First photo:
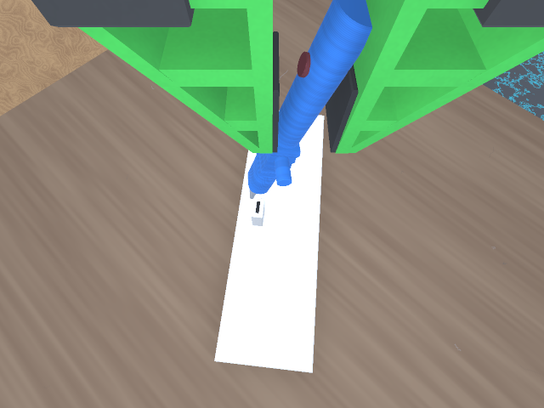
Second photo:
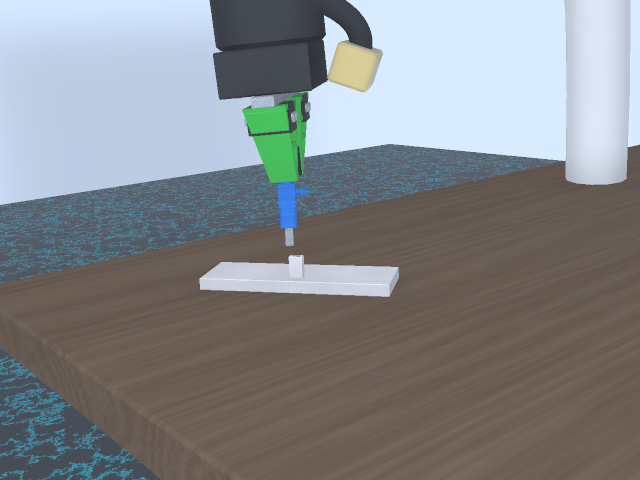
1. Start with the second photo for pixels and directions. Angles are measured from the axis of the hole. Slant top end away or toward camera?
toward
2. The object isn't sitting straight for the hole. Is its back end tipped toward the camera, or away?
Away
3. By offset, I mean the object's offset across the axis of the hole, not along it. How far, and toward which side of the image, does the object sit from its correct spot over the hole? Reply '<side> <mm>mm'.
left 3.6mm
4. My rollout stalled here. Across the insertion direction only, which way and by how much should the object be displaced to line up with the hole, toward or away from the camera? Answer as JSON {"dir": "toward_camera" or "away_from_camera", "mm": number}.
{"dir": "away_from_camera", "mm": 2.0}
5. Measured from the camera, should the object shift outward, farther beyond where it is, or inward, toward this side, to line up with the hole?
Outward
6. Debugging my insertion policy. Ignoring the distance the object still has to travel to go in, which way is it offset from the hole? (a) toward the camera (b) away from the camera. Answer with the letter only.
a
